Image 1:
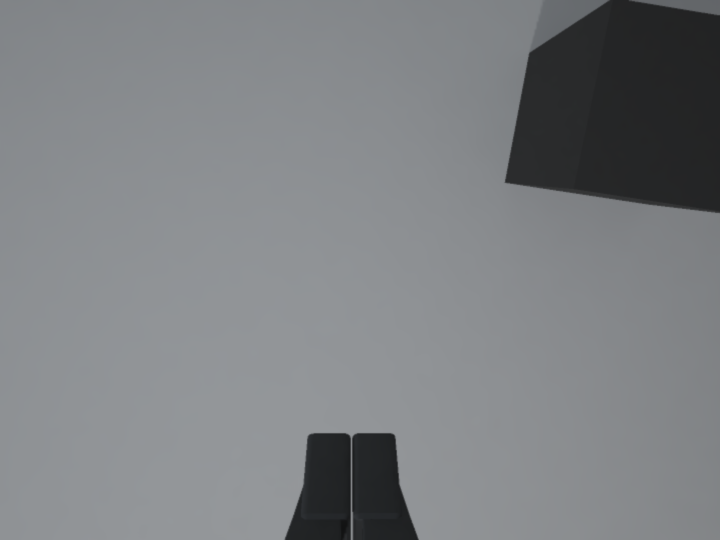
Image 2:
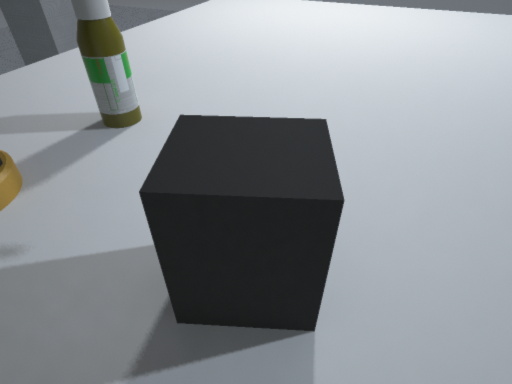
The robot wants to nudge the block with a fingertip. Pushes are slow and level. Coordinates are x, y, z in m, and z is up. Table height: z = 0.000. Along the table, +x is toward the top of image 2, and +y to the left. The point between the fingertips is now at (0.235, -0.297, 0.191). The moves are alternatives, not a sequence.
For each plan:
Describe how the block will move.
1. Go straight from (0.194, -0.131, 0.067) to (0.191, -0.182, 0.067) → It slides, and turns clockwise by about 25° (seen from above).
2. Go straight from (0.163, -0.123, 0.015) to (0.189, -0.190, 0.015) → It slides, and turns clockwise by about 50° (seen from above).
